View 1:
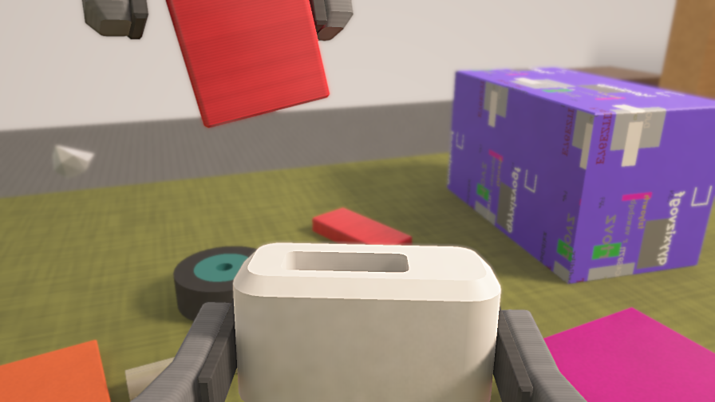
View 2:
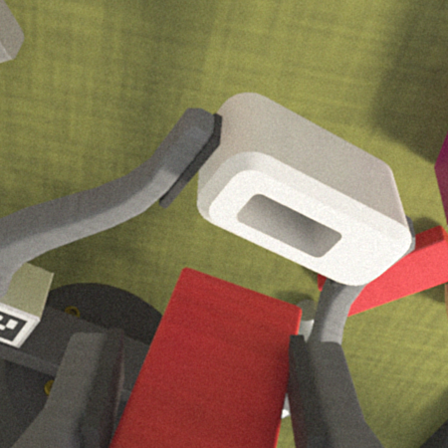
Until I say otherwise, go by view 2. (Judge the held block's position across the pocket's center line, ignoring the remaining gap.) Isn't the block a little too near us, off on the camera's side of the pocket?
Yes

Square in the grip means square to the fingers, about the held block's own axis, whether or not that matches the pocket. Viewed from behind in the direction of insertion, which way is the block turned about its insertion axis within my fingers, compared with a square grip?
Clockwise

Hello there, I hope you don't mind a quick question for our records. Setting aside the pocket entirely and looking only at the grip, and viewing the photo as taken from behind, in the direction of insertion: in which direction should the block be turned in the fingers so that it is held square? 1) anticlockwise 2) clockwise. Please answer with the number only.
1

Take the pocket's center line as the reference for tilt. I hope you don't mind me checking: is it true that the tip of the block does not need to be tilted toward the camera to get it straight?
No

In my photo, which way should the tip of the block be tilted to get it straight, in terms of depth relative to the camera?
Toward the camera

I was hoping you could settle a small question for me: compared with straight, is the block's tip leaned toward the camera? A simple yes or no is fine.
No

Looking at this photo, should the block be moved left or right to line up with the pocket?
It should be moved right.

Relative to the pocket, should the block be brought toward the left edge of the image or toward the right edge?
It should be brought toward the right edge.

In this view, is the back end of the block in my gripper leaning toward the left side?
Yes

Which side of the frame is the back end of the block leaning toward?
Left

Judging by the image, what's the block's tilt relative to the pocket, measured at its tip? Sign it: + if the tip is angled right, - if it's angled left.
12°

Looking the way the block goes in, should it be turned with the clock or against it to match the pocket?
With it

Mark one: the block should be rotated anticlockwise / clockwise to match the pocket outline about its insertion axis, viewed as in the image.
clockwise
